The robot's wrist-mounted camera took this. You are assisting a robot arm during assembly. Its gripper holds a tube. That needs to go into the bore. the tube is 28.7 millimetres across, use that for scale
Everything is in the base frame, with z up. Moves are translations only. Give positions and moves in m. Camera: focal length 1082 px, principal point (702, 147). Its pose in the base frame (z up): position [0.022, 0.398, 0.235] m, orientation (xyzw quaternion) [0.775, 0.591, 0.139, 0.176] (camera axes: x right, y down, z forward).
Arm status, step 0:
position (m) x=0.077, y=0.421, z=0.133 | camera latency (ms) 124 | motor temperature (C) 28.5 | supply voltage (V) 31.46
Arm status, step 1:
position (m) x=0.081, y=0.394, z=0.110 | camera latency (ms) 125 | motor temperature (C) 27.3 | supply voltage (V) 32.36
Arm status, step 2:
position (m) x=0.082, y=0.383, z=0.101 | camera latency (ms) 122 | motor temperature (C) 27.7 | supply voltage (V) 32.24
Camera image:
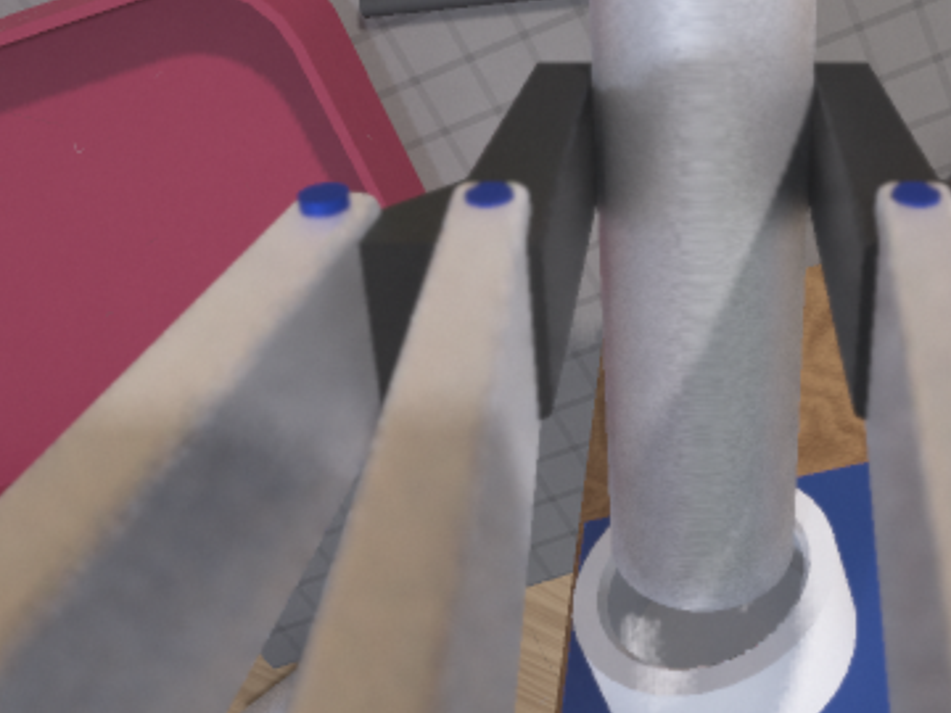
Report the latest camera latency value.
122 ms
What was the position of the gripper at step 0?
x=0.077, y=0.421, z=0.133
